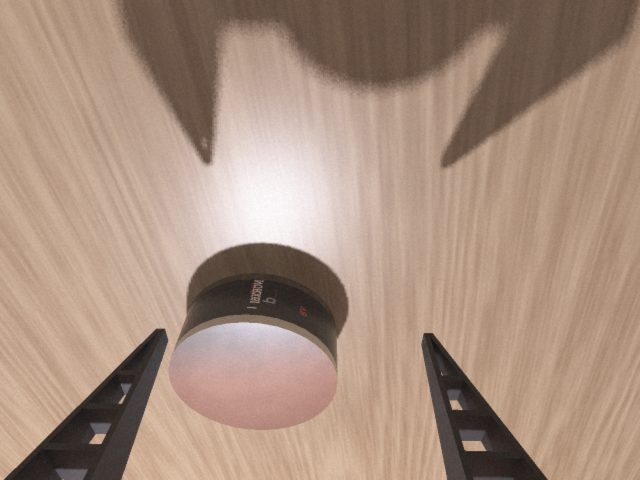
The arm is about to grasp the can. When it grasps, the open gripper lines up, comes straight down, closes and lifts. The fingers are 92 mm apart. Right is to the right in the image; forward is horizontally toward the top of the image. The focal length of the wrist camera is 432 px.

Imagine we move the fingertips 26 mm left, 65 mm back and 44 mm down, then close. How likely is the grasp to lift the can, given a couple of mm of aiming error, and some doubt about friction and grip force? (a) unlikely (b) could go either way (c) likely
c

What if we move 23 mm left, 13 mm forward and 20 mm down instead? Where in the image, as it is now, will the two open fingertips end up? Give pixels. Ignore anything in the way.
(116, 271) and (357, 275)

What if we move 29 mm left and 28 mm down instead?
(118, 283) and (339, 286)

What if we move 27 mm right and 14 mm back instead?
(245, 360) and (489, 364)

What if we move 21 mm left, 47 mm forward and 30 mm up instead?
(1, 289) and (382, 295)
